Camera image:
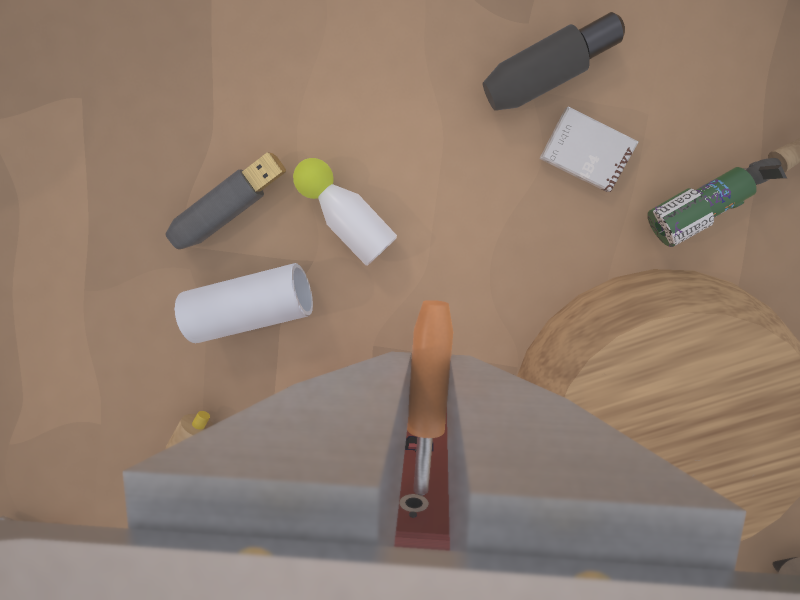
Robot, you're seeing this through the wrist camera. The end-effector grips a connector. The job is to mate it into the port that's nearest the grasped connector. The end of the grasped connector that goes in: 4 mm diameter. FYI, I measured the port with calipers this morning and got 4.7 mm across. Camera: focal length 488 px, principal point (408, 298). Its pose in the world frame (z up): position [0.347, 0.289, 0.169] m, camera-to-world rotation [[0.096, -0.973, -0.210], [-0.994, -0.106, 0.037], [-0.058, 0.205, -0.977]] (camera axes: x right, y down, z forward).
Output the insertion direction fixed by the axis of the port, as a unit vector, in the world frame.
[-1.00, -0.06, 0.00]

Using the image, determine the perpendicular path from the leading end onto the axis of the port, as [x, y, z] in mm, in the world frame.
[-0.1, 1.6, -0.1]

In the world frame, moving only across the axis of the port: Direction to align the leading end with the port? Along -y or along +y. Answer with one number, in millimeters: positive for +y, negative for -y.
1.6

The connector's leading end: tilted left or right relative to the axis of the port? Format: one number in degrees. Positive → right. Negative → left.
-2

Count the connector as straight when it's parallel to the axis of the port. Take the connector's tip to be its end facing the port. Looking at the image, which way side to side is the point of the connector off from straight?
Left

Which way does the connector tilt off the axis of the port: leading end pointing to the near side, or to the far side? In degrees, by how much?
near side, 1°

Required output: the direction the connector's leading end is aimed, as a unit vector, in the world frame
[-1.00, -0.03, 0.02]
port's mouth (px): (414, 503)
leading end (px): (420, 492)
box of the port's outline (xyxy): [405, 497, 422, 508]
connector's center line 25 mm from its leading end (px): (427, 403)
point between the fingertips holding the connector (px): (429, 379)
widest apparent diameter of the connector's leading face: 10 px
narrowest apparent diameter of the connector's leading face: 6 px
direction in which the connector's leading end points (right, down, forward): [-0.07, 0.98, 0.19]
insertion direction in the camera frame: [-0.03, 0.98, 0.21]
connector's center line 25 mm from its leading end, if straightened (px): (424, 404)
